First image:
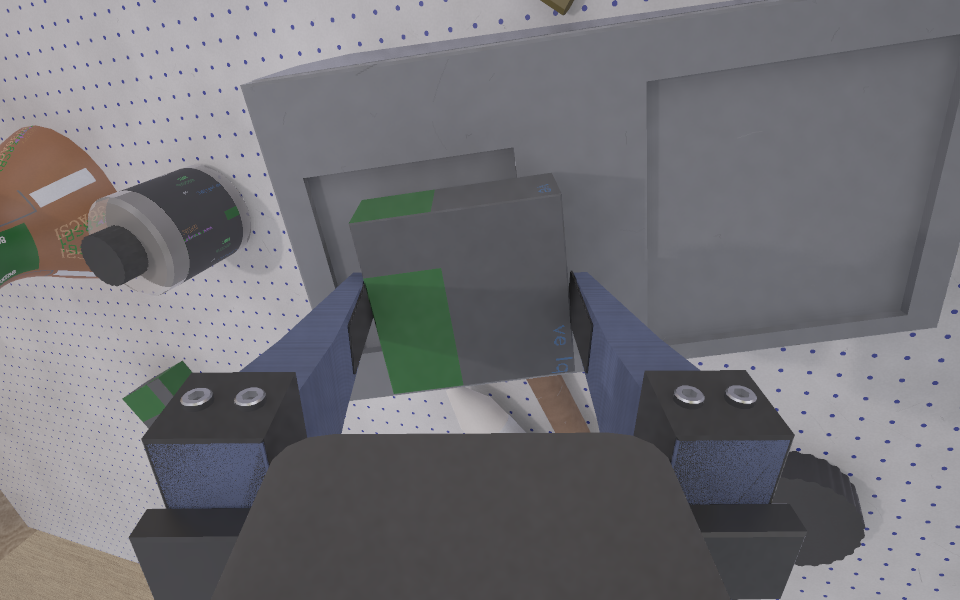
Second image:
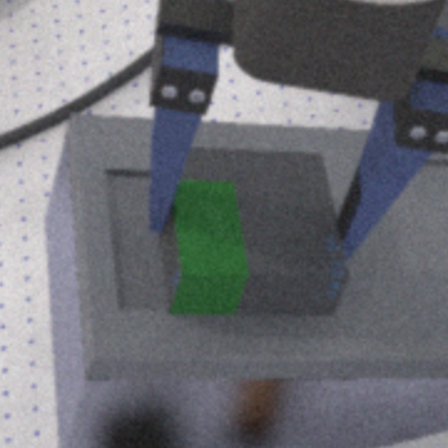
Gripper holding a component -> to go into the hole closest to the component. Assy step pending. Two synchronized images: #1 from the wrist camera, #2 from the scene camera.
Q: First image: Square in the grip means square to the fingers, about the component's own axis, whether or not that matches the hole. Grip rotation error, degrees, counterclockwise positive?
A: +8°

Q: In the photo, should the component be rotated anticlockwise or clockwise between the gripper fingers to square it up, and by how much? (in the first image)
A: It should be rotated 8° clockwise between the fingers.

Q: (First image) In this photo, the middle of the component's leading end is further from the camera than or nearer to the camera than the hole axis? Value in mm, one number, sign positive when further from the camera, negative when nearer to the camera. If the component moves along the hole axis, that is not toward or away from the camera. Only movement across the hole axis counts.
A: 2.2

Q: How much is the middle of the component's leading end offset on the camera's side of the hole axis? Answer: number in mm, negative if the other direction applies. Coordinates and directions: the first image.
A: -2.2

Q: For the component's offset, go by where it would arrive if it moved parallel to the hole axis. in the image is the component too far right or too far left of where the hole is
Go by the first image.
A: too far right

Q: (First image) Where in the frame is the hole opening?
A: [426, 260]

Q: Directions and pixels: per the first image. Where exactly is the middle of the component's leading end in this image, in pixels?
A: [470, 272]

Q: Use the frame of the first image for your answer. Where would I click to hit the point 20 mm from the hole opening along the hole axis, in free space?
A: [421, 289]

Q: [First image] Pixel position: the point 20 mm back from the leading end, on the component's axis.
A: [470, 302]

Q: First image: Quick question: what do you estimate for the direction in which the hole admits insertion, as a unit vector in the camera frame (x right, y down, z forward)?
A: [-0.02, -0.46, 0.89]

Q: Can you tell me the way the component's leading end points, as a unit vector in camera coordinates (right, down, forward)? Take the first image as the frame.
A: [-0.02, -0.46, 0.89]

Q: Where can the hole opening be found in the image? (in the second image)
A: [202, 239]

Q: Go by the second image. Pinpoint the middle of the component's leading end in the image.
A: [241, 250]

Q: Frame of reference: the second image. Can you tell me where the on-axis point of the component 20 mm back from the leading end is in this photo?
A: [255, 210]

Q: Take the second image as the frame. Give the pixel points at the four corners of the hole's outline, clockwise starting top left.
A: [104, 168], [276, 176], [302, 312], [118, 309]

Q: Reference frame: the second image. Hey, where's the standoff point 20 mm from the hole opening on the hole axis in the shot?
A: [215, 198]

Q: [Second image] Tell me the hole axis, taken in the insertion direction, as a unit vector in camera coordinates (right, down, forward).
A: [-0.32, 0.76, 0.57]

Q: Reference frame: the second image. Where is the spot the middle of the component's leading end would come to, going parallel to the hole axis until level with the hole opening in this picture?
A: [240, 252]

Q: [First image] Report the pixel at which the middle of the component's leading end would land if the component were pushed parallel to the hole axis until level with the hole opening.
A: [470, 270]

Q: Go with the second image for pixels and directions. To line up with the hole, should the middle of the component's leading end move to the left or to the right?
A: Left
